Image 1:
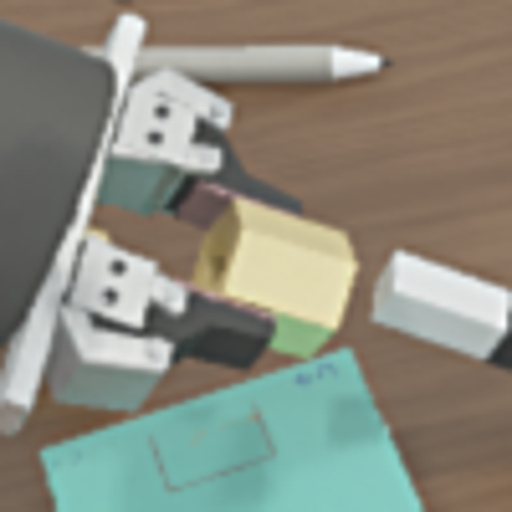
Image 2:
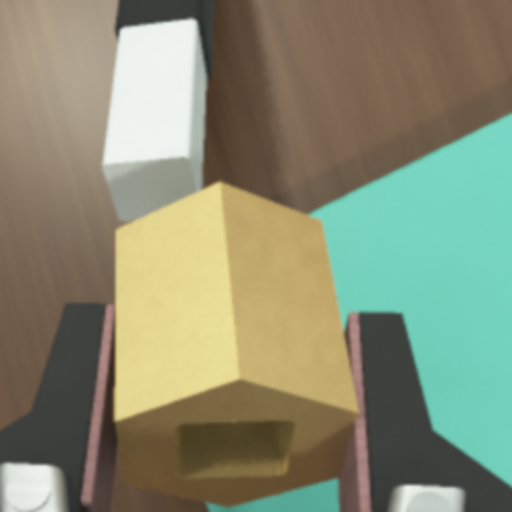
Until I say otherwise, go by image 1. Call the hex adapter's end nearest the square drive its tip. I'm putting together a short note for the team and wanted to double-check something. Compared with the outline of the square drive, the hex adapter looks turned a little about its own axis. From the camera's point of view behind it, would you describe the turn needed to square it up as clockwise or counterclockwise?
Counterclockwise
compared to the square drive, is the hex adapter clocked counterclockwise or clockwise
clockwise
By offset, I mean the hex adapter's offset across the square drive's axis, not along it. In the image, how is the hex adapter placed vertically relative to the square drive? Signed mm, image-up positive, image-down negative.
-6.8 mm
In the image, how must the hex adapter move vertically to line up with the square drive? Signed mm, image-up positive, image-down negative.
+6.8 mm
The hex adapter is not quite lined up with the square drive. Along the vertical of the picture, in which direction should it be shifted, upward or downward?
Upward
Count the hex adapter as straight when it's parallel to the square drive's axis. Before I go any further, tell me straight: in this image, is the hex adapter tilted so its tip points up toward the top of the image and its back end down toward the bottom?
Yes
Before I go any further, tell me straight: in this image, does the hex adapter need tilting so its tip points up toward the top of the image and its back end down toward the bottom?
No
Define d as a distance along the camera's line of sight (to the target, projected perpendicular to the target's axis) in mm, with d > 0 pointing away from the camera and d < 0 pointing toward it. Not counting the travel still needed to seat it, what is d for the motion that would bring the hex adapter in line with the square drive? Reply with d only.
7.1
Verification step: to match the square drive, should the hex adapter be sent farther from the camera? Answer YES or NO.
YES
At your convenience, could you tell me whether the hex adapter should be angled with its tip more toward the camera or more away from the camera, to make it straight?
Toward
